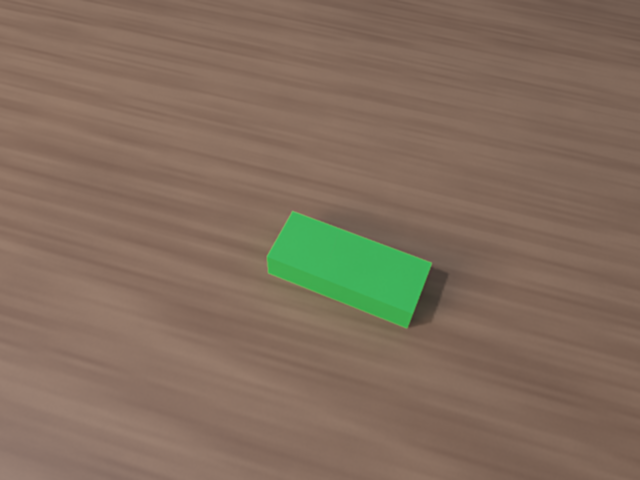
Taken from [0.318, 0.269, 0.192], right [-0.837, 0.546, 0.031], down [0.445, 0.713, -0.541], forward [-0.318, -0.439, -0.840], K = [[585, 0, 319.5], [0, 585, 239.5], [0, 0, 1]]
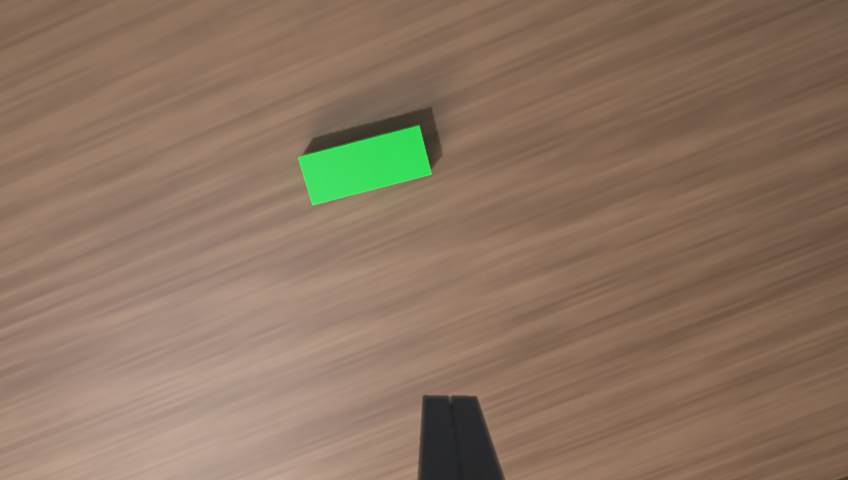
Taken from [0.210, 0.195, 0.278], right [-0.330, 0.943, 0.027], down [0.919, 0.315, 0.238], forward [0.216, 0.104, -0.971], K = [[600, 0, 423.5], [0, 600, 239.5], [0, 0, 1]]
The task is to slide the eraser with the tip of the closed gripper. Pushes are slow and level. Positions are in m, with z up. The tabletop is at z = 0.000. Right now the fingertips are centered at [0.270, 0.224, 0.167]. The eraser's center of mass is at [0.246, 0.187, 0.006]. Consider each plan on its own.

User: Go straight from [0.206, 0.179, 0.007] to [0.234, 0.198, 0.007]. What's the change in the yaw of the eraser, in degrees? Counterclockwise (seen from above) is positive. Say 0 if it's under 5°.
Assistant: -23

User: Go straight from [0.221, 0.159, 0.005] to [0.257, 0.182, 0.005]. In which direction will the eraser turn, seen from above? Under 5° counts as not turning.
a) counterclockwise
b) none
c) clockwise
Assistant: a

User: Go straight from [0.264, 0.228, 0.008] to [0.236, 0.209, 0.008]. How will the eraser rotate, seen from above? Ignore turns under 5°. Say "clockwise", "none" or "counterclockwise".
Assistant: counterclockwise

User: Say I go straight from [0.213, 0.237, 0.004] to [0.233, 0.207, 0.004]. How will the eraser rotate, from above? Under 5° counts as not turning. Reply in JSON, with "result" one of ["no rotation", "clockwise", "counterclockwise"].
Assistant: {"result": "no rotation"}

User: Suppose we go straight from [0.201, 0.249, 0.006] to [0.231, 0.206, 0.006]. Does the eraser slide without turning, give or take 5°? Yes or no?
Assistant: Yes
